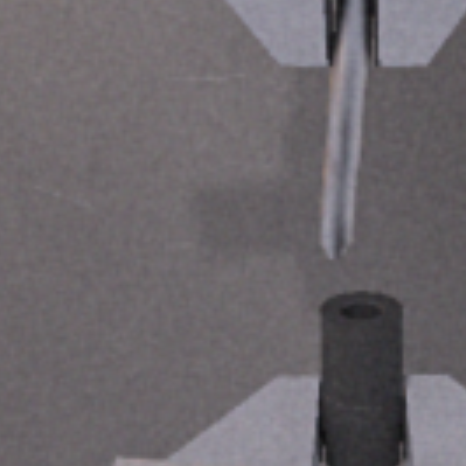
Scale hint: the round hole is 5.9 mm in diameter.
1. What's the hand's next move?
Swing the held cylinder's tail end 5° left, pivoting on its tip. Move the held cylinder 3.9 mm right and 8.0 mm to the near side. Then push it straight in.
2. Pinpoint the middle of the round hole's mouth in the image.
x=361, y=308
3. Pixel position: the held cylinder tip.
x=334, y=257
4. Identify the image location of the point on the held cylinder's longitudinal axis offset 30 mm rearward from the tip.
x=350, y=65
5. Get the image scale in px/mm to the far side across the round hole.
2.9
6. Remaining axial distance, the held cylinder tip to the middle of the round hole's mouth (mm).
5.0 mm
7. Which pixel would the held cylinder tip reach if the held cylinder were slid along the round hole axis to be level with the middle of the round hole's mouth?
x=335, y=286
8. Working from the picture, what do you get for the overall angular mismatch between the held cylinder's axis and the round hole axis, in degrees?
5°
